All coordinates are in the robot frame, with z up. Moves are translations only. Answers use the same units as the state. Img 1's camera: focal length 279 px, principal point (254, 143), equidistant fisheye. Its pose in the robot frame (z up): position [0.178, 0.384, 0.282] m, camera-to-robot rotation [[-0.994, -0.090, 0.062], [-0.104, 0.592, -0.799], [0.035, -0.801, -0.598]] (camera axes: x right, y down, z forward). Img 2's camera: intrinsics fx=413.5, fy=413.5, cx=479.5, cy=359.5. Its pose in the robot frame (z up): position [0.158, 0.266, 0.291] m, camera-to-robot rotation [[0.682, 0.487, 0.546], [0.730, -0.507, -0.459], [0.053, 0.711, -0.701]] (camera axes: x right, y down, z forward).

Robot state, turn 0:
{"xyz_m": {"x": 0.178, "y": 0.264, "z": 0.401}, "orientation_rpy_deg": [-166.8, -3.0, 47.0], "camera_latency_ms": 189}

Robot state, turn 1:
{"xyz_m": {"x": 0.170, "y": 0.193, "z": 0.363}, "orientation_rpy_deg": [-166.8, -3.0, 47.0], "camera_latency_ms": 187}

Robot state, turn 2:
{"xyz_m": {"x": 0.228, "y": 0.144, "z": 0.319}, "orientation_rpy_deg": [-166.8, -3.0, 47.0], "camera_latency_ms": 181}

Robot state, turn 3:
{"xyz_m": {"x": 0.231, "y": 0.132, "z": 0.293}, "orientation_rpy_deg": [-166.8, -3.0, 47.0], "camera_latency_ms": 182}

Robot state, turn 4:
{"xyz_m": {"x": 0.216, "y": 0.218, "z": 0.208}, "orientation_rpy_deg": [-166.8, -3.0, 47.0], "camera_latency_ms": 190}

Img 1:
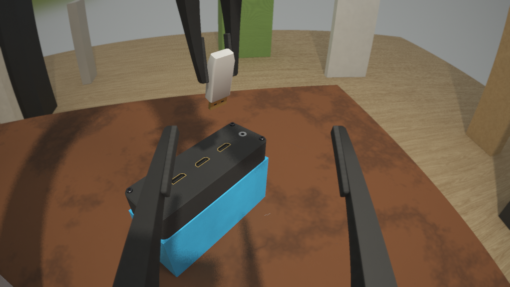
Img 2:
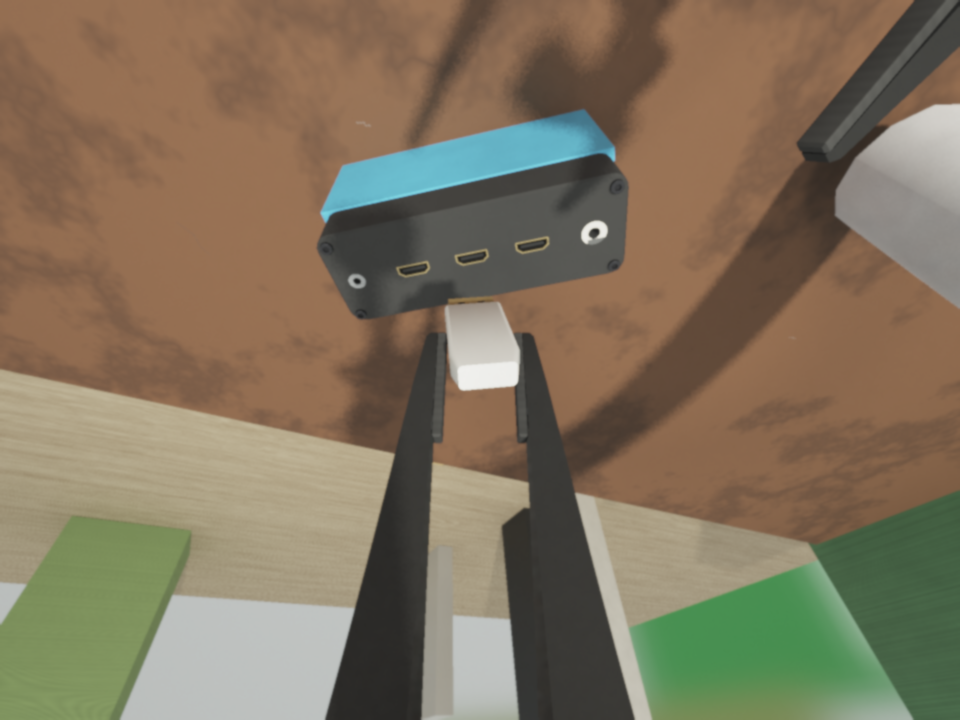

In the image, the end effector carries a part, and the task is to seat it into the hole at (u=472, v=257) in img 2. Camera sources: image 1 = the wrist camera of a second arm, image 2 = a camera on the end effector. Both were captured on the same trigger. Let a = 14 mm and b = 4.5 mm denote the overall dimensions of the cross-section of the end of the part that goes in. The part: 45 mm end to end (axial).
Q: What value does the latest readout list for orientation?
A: [-166.8, -3.0, 47.0]
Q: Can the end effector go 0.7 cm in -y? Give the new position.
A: {"x": 0.216, "y": 0.211, "z": 0.208}
